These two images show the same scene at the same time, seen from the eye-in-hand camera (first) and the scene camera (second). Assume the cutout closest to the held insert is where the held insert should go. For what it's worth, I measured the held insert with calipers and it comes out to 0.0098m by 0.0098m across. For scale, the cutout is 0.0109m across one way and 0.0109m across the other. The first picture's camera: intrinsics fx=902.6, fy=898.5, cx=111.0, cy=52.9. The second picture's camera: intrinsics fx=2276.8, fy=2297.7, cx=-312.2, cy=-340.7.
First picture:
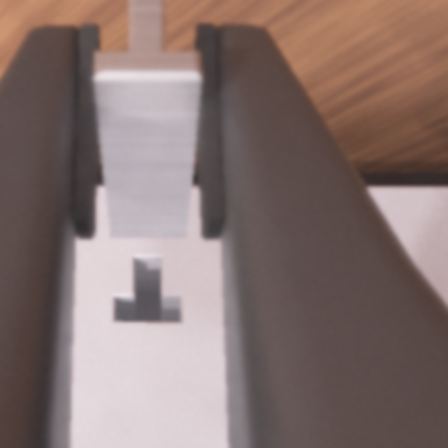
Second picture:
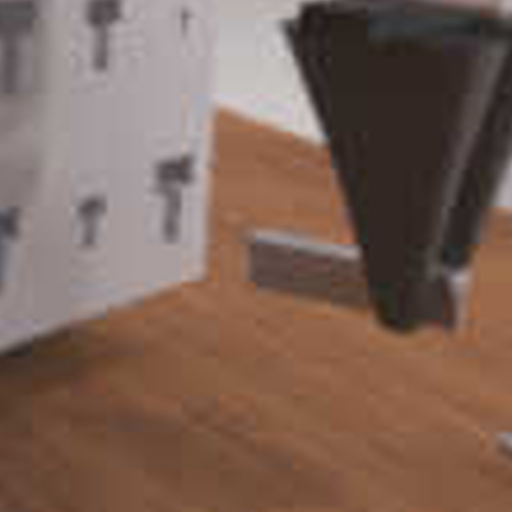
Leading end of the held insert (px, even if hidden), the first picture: x=148, y=204
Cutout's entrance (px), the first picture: x=148, y=288
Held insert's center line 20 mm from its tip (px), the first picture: x=147, y=132
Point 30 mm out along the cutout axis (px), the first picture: x=147, y=214
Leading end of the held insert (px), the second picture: x=251, y=258
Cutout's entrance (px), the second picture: x=91, y=226
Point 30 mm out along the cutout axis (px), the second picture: x=233, y=255
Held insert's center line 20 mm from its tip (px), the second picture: x=354, y=280
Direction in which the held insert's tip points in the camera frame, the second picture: [-0.80, -0.04, 0.60]
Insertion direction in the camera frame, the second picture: [-0.80, -0.04, 0.60]
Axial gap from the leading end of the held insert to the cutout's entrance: 34 mm
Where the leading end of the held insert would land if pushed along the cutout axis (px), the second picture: x=91, y=225
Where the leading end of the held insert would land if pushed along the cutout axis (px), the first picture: x=148, y=289
